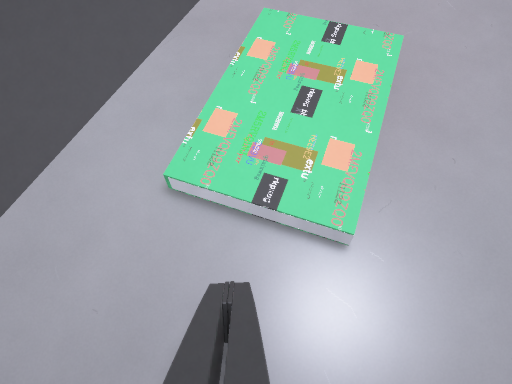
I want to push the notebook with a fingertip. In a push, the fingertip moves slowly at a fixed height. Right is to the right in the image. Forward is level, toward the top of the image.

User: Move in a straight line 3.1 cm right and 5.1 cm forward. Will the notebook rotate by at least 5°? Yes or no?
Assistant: Yes
